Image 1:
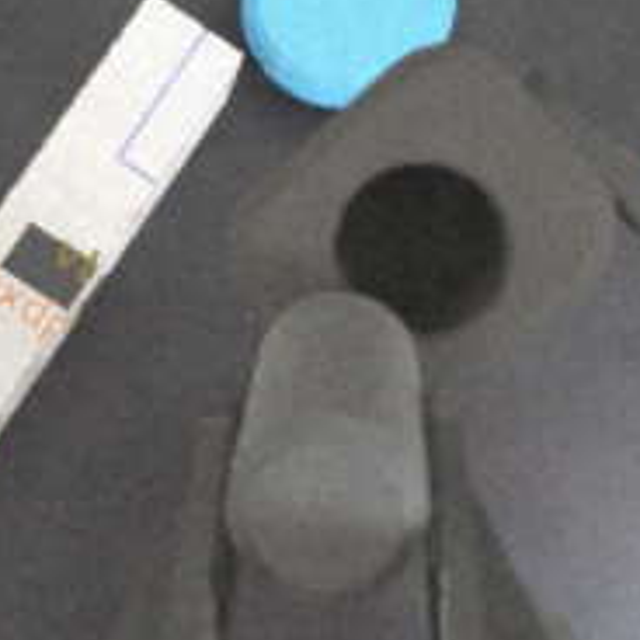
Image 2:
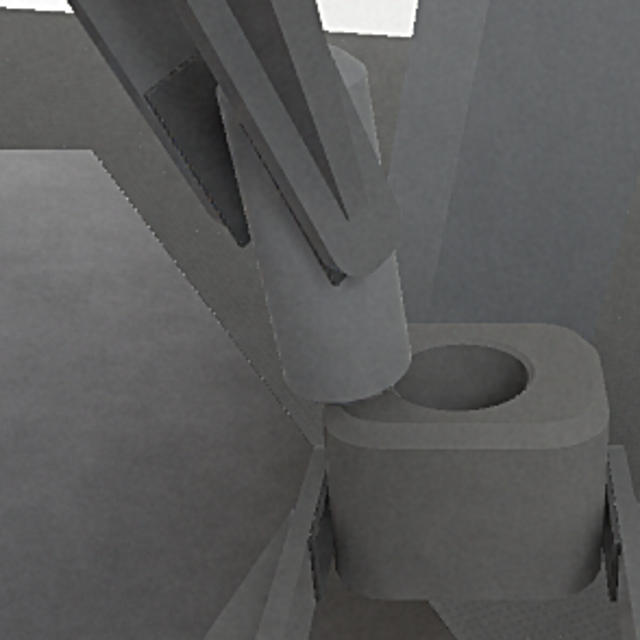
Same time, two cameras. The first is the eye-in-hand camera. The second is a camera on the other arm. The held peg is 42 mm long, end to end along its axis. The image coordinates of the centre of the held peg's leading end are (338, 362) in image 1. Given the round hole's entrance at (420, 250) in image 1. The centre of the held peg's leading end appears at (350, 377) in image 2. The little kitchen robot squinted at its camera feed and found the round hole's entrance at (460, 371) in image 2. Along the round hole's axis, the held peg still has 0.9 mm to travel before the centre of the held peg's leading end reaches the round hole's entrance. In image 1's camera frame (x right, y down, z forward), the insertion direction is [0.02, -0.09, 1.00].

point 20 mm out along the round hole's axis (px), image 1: (425, 271)
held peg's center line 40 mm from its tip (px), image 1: (326, 509)
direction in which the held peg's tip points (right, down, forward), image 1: [0.01, -0.22, 0.98]
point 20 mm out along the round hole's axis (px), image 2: (457, 230)
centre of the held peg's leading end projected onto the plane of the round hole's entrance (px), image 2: (351, 383)
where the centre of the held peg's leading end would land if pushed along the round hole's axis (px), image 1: (338, 360)
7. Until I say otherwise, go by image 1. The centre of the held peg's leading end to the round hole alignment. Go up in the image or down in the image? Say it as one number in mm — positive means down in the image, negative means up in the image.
-11.5
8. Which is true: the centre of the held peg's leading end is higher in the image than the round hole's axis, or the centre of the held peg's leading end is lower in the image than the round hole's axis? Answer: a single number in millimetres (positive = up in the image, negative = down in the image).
-11.5
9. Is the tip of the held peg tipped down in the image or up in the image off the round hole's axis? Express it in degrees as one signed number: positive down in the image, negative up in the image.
-7
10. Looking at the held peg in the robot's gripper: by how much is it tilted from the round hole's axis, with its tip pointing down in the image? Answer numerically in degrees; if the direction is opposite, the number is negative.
-7
